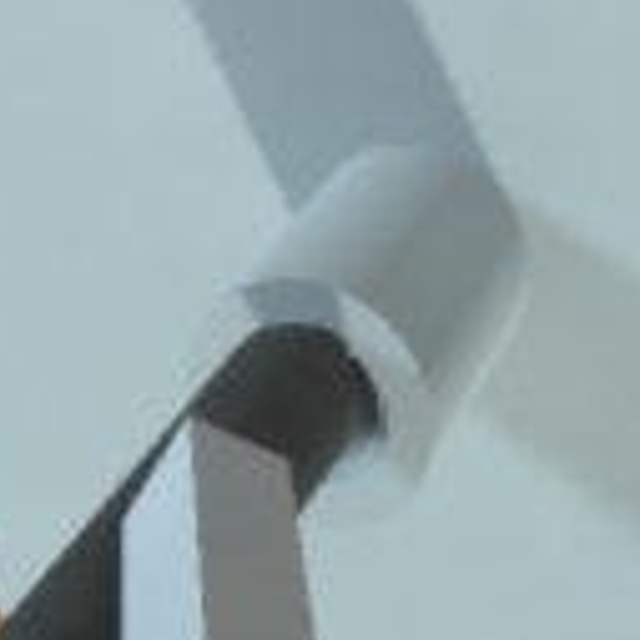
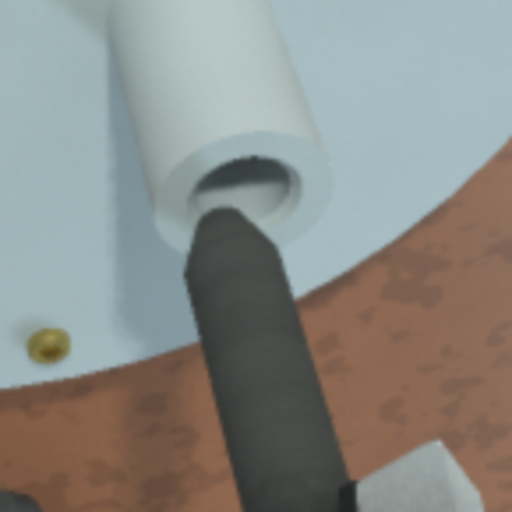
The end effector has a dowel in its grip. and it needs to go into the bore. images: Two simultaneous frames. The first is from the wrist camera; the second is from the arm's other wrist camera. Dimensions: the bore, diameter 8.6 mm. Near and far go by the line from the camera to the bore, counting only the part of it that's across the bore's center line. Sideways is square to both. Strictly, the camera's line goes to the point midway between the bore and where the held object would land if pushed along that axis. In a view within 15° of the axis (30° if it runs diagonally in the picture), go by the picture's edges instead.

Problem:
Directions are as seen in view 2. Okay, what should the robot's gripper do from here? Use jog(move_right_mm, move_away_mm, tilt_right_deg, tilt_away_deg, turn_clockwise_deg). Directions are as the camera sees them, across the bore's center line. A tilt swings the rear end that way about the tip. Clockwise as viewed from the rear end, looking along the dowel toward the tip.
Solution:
jog(2.6, -1.9, 0, 0, 0)
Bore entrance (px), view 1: (308, 403)
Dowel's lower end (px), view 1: (319, 358)
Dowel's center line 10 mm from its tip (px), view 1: (267, 427)
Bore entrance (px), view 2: (244, 198)
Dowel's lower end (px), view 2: (220, 223)
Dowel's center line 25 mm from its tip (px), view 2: (287, 464)
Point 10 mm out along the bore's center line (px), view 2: (271, 285)
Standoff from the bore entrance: 0 mm
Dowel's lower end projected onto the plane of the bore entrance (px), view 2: (220, 222)
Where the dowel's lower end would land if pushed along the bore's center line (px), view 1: (320, 357)
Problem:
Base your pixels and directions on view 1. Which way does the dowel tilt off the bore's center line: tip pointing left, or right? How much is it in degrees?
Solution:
0.0°
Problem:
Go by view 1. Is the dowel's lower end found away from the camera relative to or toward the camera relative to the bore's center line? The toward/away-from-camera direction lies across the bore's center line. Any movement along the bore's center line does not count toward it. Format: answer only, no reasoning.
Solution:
Toward
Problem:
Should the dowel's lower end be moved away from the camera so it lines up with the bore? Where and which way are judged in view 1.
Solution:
Yes
